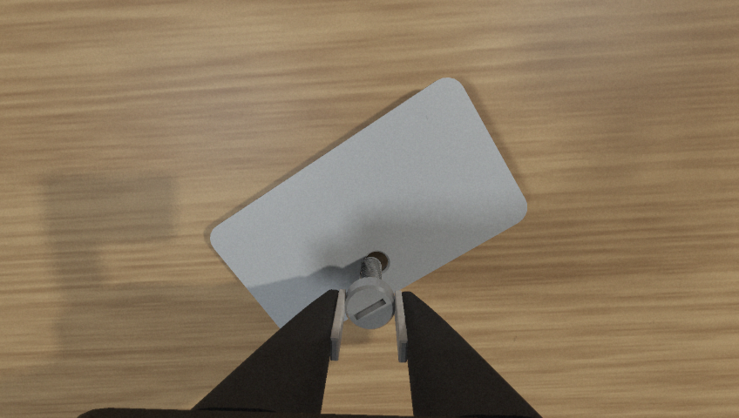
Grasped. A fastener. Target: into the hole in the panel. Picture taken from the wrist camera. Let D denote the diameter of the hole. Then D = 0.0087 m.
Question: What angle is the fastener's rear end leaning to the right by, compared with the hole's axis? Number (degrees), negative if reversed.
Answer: 0

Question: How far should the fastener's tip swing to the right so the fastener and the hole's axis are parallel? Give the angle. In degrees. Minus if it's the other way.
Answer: 0
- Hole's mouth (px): (376, 262)
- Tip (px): (371, 266)
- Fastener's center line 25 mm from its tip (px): (370, 301)
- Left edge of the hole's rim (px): (365, 262)
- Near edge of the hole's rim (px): (376, 252)
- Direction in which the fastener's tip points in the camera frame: [0.01, -0.28, 0.96]
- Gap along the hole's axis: 1.9 mm
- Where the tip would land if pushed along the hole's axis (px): (371, 263)
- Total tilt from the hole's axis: 0 degrees
